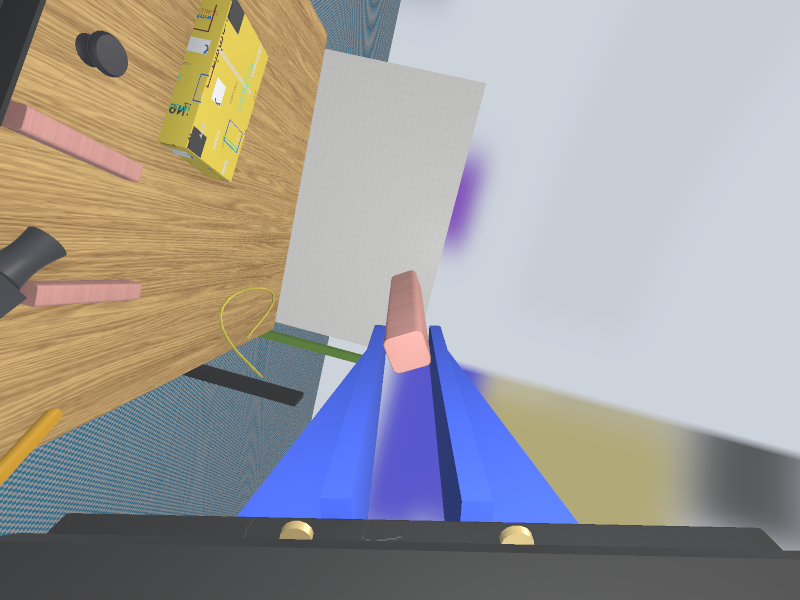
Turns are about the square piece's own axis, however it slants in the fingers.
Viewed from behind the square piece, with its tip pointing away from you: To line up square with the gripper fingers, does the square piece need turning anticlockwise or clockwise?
Clockwise
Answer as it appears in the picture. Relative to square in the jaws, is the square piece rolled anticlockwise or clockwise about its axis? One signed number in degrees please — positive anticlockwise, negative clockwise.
18
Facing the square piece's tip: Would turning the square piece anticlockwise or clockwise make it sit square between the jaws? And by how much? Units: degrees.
Anticlockwise, 18°
